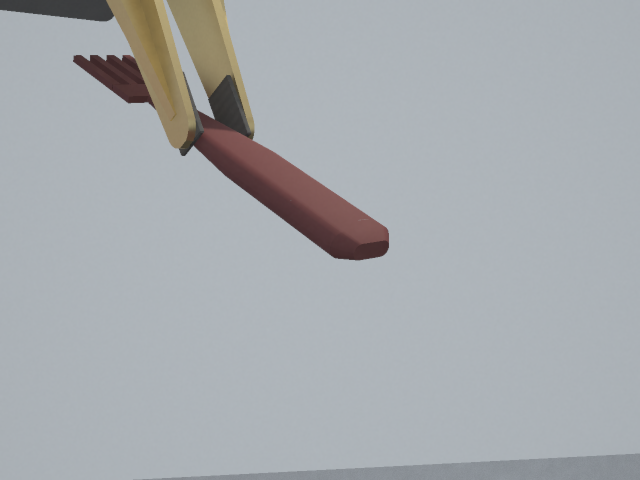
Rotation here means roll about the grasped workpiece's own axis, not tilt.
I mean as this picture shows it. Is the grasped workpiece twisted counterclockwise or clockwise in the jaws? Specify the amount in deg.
counterclockwise, 5°
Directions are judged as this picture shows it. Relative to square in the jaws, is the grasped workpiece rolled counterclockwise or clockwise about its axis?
counterclockwise
